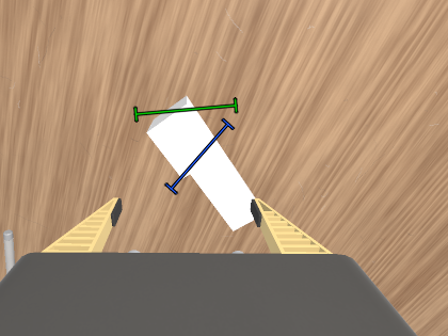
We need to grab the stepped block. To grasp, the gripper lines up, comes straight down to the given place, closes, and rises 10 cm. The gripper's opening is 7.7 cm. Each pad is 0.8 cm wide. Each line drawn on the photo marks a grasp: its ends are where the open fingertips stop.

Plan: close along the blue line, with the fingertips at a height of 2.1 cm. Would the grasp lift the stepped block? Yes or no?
No
